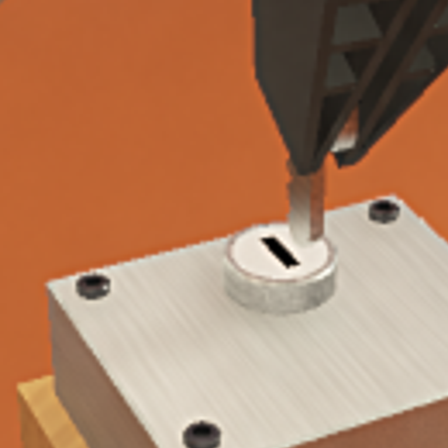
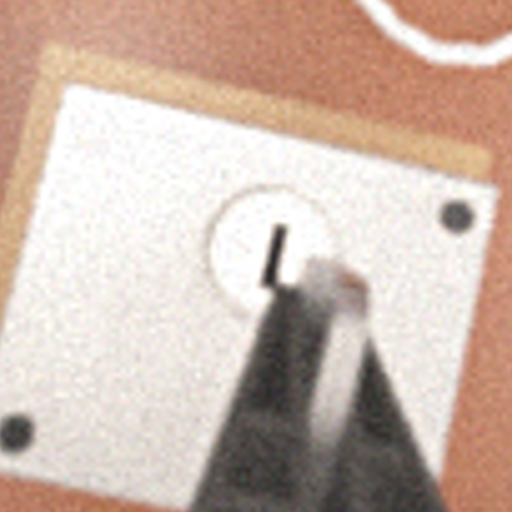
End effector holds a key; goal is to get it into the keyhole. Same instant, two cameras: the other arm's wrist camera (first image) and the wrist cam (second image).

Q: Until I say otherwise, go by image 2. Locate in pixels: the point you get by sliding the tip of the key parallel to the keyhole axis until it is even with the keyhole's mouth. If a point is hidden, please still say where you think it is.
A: (260, 310)
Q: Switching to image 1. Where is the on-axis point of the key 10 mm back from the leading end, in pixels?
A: (304, 183)
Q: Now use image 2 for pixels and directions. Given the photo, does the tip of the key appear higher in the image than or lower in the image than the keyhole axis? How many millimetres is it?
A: Lower, 6.9 mm
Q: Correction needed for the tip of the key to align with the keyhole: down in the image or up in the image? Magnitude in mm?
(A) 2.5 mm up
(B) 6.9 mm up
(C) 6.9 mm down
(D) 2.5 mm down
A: B
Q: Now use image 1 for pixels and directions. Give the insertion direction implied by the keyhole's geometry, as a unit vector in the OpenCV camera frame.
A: [-0.03, 0.83, 0.56]
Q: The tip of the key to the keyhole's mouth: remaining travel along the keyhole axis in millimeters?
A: 5.8 mm
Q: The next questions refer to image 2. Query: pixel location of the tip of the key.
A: (265, 319)
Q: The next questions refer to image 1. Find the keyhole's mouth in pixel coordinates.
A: (280, 251)
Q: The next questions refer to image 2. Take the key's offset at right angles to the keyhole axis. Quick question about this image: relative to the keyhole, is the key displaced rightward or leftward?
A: It's displaced leftward.
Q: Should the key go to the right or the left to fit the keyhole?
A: It should go to the right.
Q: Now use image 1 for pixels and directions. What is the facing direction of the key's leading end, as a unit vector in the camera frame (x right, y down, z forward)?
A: [-0.03, 0.83, 0.56]
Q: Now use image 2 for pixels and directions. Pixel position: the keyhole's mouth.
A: (274, 255)
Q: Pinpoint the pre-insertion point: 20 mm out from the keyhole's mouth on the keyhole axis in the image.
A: (298, 281)
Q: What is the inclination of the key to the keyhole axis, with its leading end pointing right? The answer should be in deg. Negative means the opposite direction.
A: 0
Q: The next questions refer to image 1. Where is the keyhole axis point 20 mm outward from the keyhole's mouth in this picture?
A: (283, 135)
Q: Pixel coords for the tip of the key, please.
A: (302, 243)
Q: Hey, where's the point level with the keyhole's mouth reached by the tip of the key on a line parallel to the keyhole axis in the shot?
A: (301, 276)
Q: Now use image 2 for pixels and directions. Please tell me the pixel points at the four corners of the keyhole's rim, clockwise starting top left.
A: (272, 218), (292, 223), (276, 293), (256, 288)
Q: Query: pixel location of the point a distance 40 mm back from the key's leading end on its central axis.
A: (321, 405)
